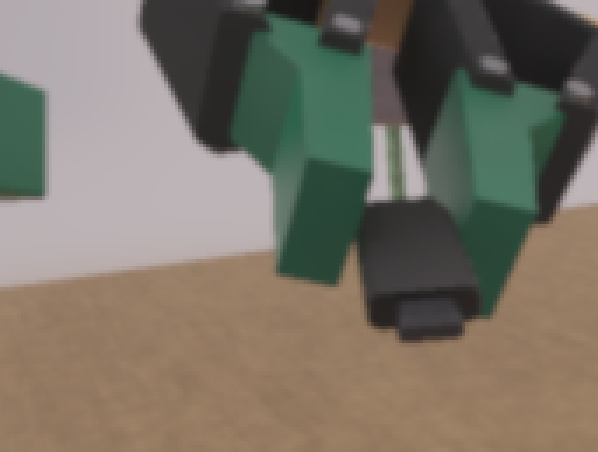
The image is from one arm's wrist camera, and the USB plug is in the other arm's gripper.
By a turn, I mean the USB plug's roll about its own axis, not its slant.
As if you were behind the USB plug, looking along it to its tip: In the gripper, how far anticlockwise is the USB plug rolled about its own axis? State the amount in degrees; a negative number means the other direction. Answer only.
-18.5
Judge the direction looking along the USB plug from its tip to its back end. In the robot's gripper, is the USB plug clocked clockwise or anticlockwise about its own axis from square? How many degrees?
Anticlockwise, 18.5°
